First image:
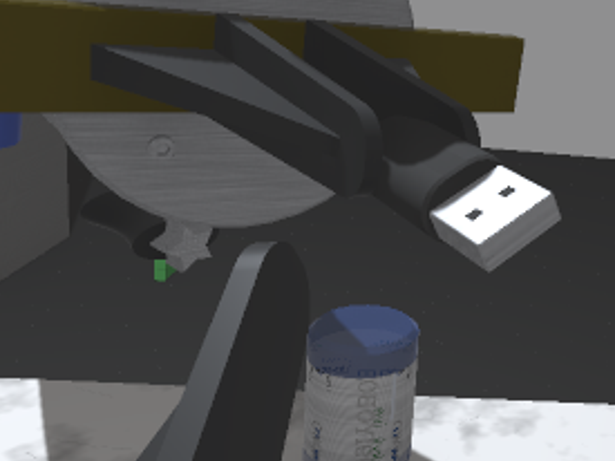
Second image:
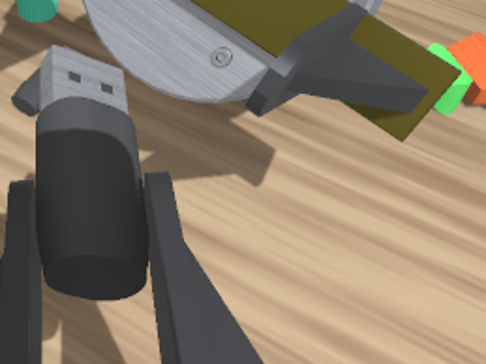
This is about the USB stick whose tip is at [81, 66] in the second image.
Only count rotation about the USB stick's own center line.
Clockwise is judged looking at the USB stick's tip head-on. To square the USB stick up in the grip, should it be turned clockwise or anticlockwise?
Clockwise

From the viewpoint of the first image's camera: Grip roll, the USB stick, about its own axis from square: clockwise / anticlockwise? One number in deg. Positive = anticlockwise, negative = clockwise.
31

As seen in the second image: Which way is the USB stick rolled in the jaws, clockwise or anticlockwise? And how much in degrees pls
Clockwise, 31°

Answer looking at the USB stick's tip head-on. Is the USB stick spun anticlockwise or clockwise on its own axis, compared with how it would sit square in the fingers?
Anticlockwise
